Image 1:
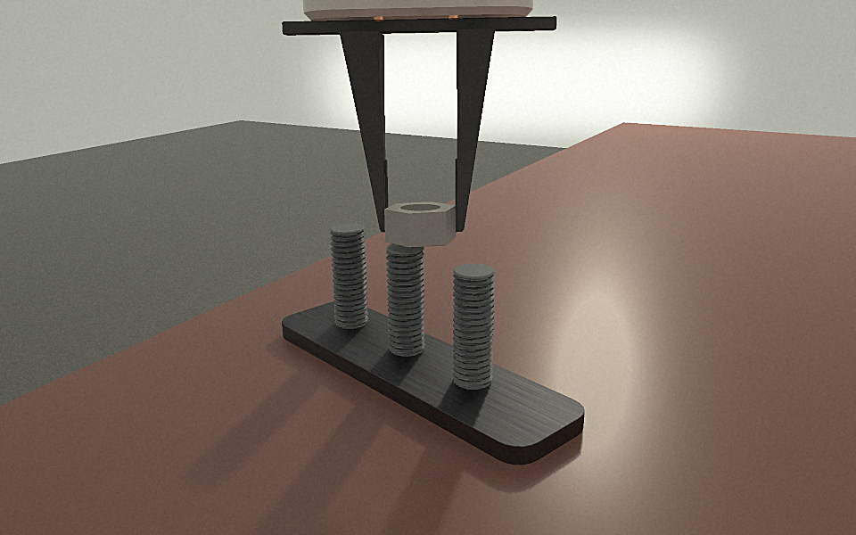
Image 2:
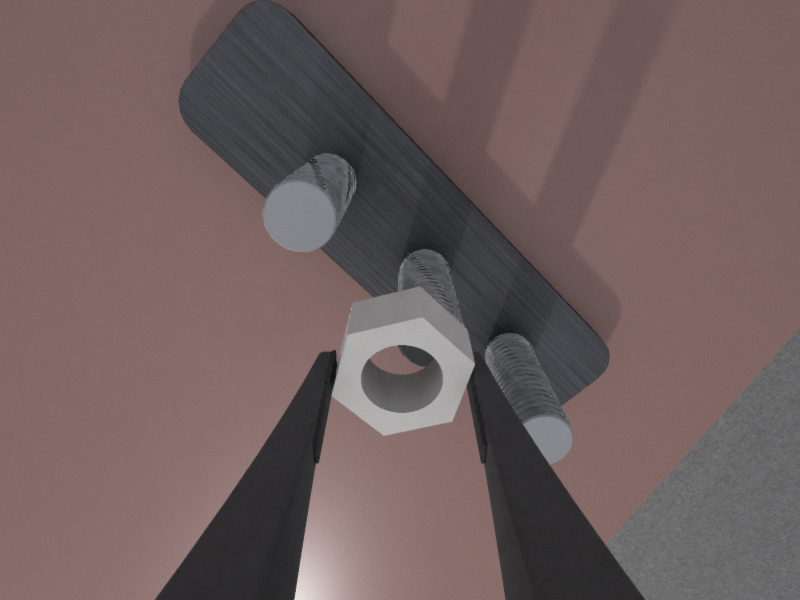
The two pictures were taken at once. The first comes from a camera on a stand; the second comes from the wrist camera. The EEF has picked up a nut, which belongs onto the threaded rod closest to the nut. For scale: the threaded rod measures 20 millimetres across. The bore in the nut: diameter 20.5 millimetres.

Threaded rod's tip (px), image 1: (404,246)
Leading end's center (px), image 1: (421,240)
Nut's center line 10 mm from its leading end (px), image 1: (420,220)
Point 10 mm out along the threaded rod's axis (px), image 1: (404,228)
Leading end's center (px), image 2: (401,344)
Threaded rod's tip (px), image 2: (431,339)
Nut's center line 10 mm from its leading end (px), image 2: (401,364)
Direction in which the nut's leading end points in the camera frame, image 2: [0.00, -0.45, 0.89]
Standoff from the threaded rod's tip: 4 mm
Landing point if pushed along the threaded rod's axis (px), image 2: (401,338)
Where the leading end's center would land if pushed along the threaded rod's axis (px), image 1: (421,246)
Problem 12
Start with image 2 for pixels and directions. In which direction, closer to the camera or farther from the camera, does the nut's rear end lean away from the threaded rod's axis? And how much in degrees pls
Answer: 5° farther
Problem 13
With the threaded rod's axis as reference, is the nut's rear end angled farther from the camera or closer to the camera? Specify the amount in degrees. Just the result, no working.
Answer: 5° farther
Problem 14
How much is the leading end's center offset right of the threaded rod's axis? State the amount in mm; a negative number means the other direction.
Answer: -8
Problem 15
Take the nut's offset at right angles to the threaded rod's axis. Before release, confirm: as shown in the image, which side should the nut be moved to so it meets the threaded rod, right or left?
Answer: Right
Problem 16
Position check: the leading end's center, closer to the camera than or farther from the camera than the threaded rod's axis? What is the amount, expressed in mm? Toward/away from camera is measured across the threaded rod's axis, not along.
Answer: 1 mm closer
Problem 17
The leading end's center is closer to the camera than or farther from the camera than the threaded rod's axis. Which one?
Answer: Closer
